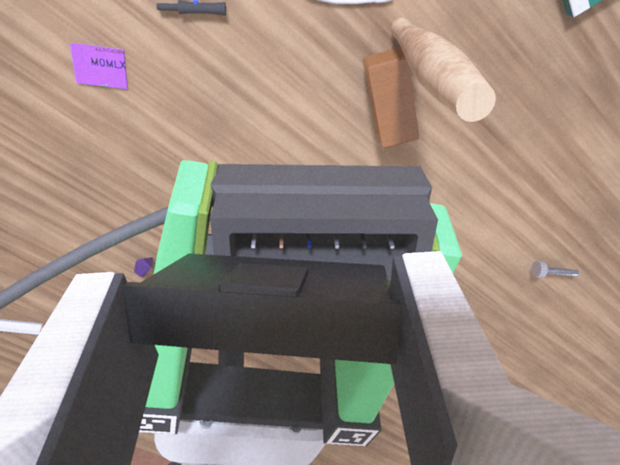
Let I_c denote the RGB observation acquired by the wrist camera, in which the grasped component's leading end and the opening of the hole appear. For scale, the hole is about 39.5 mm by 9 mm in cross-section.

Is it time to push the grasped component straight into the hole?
No. Swing the grasped component's back end 7° right and 23° away from the camera, pivoting on its leading end. Shift the grasped component 8 mm right. Then guide it straight in.

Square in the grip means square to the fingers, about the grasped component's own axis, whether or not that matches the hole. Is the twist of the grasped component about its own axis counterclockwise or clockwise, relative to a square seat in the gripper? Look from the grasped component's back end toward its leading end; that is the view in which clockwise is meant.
clockwise
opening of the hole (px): (323, 250)
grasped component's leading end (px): (283, 279)
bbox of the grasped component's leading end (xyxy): [186, 252, 385, 307]
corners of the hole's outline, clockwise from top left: (228, 232), (419, 233), (412, 268), (231, 267)
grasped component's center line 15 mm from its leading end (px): (268, 305)
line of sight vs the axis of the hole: 36°
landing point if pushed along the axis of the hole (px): (283, 252)
